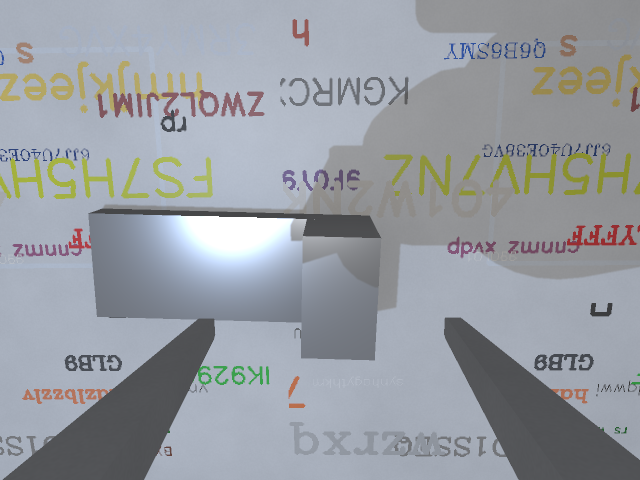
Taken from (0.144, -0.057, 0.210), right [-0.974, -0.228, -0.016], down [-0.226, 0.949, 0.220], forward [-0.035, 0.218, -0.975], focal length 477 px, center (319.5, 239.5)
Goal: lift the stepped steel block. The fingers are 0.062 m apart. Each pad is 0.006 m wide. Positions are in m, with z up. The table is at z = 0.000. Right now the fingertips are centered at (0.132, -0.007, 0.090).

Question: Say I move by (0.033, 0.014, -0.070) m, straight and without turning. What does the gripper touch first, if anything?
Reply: The stepped steel block

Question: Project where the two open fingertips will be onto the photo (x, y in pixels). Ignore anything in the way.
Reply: (170, 273) and (318, 272)

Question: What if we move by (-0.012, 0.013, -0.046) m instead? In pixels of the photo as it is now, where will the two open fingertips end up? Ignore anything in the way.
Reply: (269, 315) and (436, 315)

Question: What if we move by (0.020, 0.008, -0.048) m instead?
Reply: (186, 283) and (354, 282)
